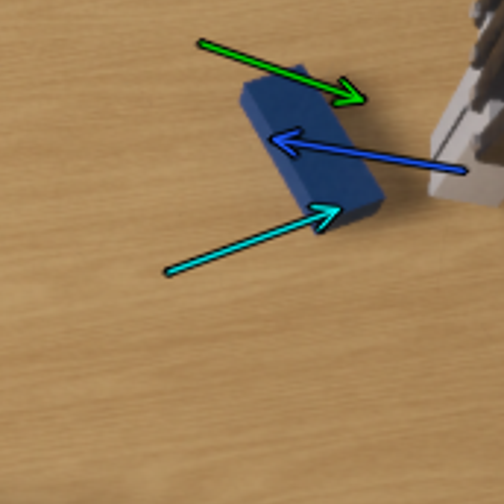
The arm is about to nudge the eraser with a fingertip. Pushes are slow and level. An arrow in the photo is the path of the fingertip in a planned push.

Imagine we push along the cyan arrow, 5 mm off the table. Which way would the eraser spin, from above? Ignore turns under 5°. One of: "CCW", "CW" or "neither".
CCW
